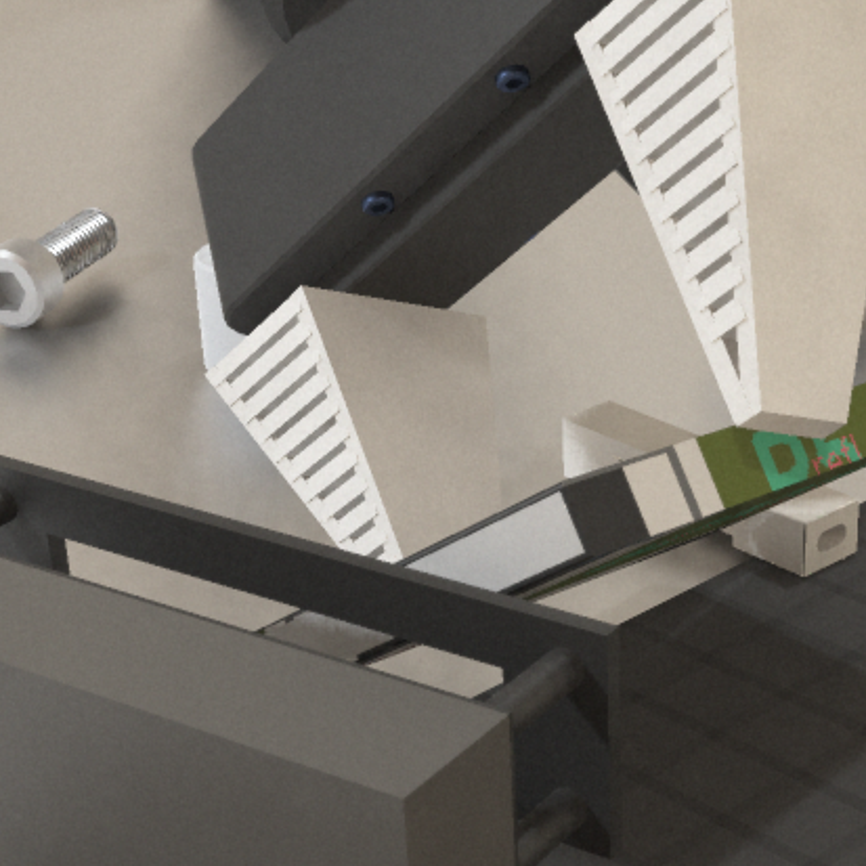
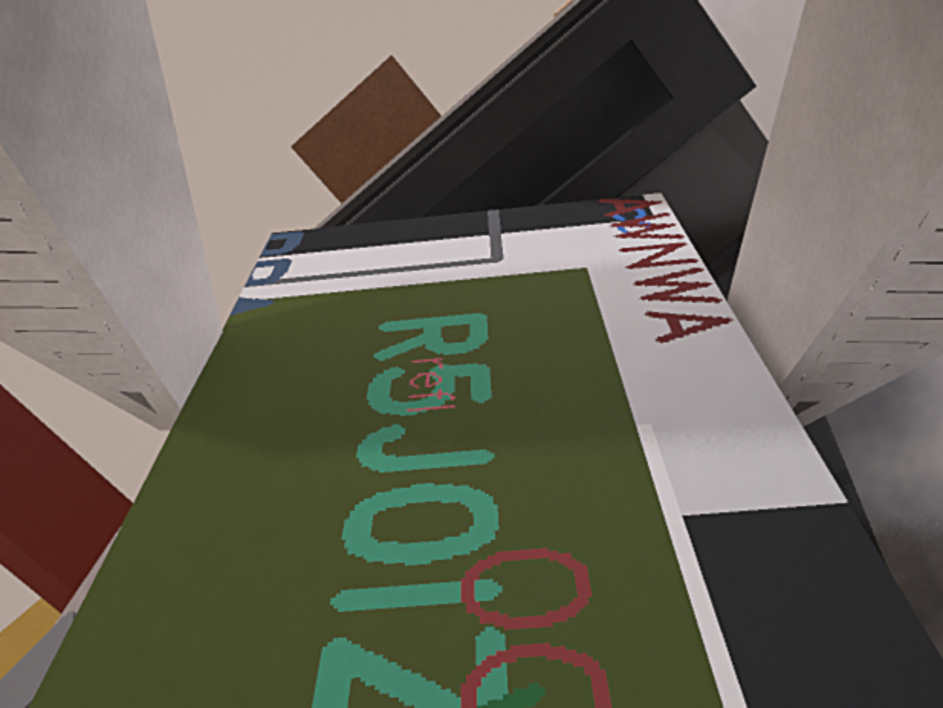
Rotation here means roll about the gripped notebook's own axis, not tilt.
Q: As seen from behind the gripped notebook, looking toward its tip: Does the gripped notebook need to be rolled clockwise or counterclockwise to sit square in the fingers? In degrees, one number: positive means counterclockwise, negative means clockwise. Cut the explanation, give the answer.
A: -7
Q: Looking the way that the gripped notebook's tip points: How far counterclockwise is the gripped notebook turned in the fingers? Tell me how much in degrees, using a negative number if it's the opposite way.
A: 7
